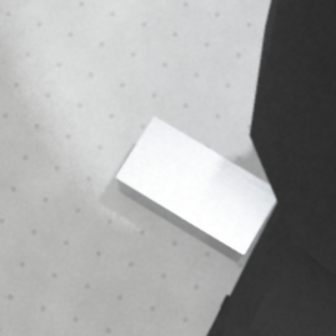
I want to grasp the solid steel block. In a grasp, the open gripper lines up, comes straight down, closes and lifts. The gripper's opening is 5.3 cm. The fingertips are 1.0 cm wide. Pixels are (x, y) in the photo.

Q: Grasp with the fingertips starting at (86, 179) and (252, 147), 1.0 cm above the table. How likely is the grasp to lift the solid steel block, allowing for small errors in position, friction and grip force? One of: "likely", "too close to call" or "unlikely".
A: too close to call
